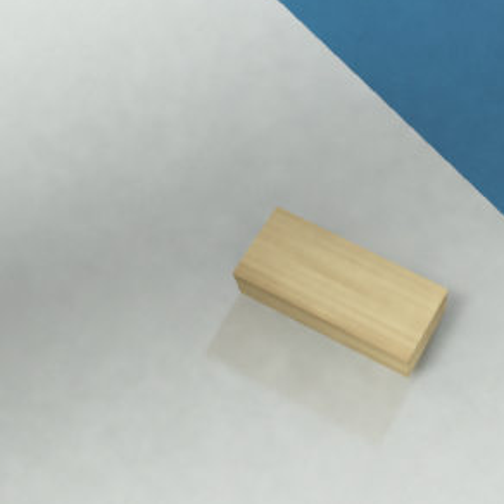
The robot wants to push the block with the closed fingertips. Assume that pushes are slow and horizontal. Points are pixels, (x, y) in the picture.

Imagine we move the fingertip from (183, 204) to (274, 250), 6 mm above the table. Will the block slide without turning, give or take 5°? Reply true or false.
true
